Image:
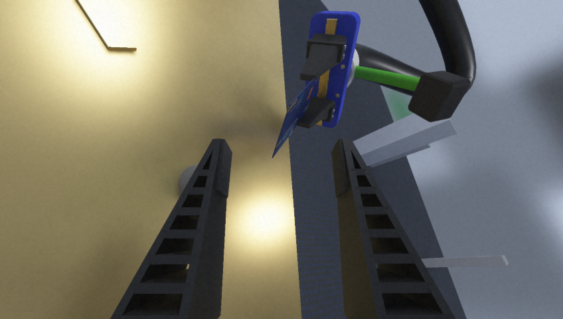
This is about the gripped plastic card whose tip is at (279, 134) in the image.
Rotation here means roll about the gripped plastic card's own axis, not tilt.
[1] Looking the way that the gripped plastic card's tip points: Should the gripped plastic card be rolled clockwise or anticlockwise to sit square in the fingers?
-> Clockwise

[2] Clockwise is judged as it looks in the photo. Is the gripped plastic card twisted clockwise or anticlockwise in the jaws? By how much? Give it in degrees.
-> Clockwise, 15.8°

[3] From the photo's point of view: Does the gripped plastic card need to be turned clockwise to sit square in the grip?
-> No

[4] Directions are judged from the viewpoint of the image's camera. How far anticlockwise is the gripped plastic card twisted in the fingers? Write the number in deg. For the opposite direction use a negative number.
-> -15.8

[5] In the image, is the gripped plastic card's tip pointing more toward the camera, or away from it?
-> Toward
